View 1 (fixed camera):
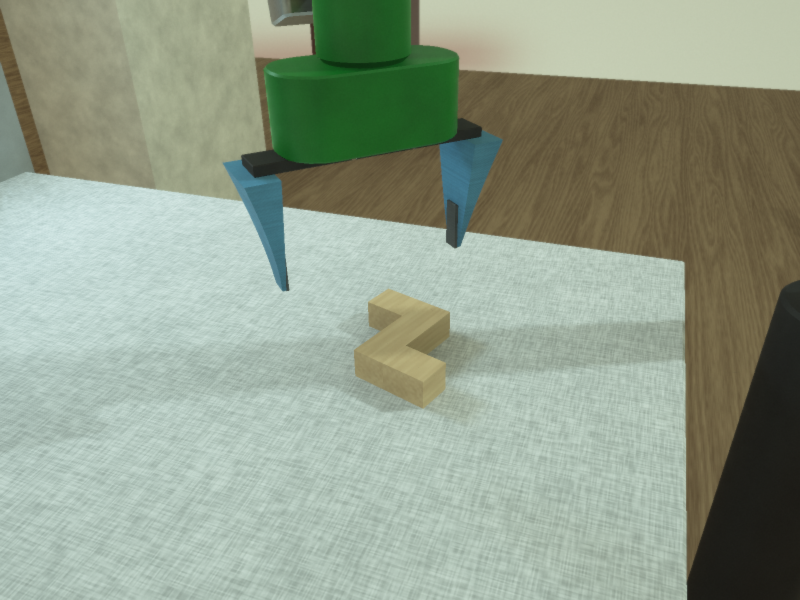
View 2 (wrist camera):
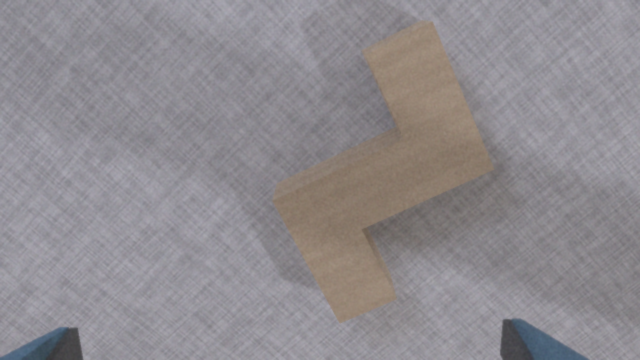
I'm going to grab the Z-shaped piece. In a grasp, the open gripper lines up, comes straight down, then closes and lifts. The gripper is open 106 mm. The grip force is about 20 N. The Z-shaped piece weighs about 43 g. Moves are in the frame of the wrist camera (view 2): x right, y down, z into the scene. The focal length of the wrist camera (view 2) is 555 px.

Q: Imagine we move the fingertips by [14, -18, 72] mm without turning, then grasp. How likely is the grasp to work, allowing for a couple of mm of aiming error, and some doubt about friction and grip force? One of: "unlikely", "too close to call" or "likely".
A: likely
